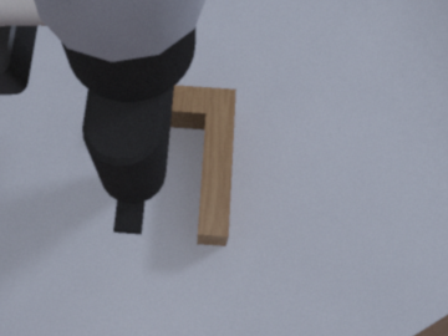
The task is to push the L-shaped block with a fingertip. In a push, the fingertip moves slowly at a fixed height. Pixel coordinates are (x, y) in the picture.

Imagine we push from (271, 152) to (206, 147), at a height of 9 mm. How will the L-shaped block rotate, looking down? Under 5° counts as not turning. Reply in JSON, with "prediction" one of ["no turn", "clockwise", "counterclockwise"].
{"prediction": "no turn"}
